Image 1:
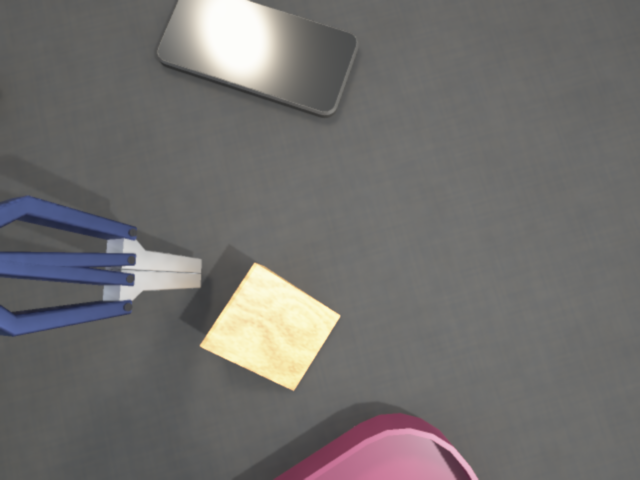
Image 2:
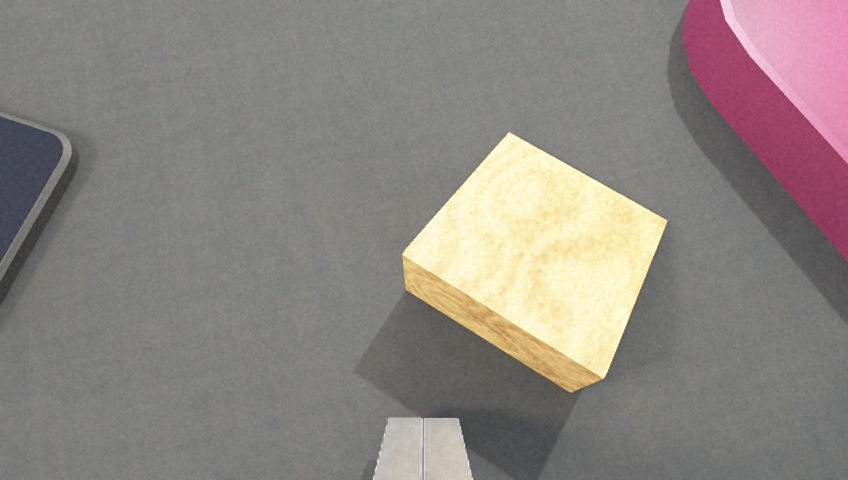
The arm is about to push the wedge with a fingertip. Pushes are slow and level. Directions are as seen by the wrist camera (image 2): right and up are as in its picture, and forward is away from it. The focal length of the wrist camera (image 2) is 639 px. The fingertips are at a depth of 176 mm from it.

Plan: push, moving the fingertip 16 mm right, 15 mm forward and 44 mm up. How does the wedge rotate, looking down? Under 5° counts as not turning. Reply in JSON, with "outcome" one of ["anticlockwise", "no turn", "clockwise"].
{"outcome": "clockwise"}
